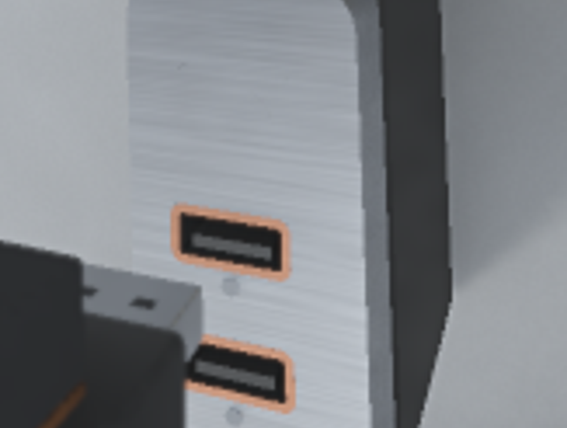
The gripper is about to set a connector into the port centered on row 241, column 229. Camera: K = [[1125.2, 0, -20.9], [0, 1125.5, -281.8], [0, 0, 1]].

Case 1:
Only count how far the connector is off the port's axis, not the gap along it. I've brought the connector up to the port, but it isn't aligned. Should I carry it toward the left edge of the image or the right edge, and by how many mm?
The left edge, 3.1 mm
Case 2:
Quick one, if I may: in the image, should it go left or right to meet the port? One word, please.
left
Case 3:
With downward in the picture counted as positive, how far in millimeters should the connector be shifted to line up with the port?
+9.7 mm
